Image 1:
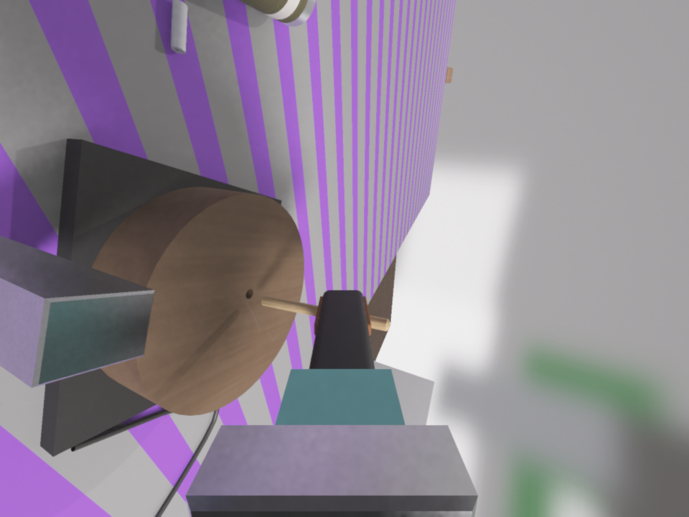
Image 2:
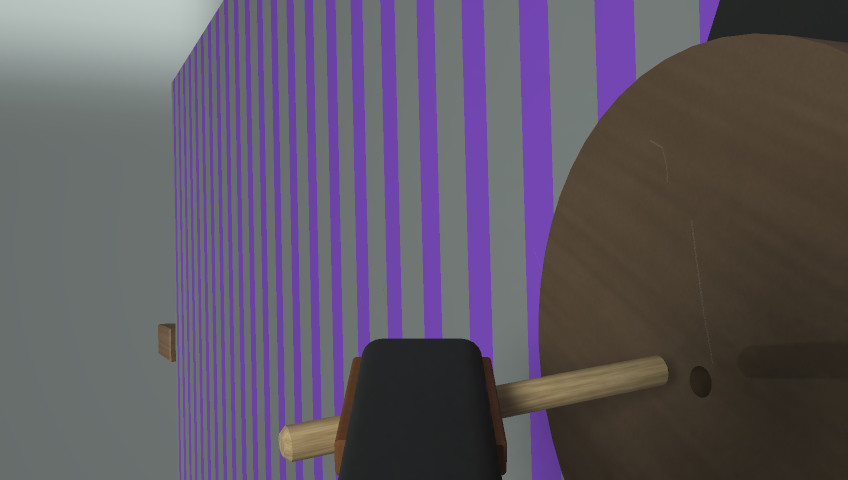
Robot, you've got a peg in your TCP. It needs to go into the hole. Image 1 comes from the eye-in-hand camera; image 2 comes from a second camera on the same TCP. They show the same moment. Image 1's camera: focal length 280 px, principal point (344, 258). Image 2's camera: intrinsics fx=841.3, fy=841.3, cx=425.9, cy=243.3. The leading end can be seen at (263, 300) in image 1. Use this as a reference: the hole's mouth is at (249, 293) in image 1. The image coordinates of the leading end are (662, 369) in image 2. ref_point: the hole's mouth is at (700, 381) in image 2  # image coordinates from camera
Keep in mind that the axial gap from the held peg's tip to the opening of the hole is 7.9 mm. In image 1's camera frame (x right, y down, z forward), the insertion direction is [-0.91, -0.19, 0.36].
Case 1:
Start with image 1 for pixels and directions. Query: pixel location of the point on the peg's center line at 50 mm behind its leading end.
(346, 316)
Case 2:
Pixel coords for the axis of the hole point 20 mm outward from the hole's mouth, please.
(279, 303)
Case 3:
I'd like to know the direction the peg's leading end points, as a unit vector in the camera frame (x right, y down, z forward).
[-0.92, -0.10, 0.39]
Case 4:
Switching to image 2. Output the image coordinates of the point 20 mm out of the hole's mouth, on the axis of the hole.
(612, 390)
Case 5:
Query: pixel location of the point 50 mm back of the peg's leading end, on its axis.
(410, 419)
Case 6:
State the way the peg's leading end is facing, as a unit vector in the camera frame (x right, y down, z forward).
[0.92, -0.10, 0.39]
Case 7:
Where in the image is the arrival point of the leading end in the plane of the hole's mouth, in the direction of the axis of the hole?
(696, 366)
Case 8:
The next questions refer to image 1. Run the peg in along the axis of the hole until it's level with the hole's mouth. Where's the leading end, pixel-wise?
(251, 296)
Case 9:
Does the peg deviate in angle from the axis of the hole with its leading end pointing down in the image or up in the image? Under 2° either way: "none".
down
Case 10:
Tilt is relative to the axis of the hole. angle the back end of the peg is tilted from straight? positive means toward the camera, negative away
+3°
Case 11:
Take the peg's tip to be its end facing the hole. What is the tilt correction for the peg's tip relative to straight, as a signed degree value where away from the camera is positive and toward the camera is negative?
-3°
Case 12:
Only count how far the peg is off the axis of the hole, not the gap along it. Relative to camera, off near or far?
Far
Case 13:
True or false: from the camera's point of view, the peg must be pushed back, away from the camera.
False
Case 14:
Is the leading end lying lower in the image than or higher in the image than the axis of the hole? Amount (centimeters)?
lower, 0.12 cm
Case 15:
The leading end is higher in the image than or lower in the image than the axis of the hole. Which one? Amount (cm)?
lower, 0.12 cm
